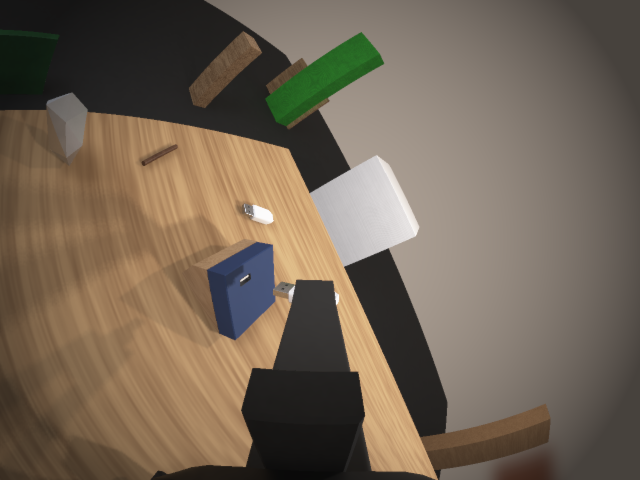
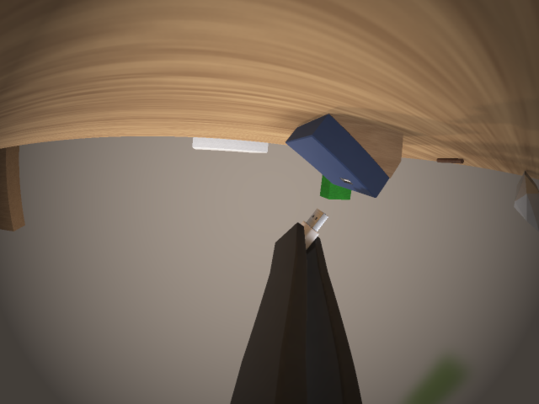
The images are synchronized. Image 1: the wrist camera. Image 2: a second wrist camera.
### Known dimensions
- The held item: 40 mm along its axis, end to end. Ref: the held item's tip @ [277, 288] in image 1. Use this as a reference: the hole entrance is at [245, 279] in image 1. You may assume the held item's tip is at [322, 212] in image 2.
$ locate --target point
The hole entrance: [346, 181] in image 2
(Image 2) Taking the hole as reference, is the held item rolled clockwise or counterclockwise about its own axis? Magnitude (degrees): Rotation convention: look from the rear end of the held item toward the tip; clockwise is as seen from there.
0°
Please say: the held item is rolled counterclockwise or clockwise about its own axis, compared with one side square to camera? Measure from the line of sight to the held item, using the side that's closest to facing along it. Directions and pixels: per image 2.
clockwise
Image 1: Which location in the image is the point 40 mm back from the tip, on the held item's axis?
[335, 301]
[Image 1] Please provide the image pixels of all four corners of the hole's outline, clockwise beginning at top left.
[239, 280], [250, 273], [250, 279], [240, 286]
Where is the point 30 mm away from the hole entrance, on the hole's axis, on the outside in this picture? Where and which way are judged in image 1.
[282, 289]
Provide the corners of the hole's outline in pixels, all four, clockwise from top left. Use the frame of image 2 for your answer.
[339, 177], [348, 179], [353, 184], [344, 182]
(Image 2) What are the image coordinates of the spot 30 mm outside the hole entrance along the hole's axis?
[318, 217]
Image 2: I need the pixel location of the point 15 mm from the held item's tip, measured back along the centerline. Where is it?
[308, 230]
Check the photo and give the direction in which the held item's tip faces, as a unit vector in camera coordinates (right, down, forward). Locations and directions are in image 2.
[0.60, -0.79, -0.08]
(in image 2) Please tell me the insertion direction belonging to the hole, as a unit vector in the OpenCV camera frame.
[0.61, -0.79, -0.08]
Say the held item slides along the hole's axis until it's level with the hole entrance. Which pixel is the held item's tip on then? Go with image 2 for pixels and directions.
[346, 181]
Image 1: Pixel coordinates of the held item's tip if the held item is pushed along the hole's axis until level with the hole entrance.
[245, 279]
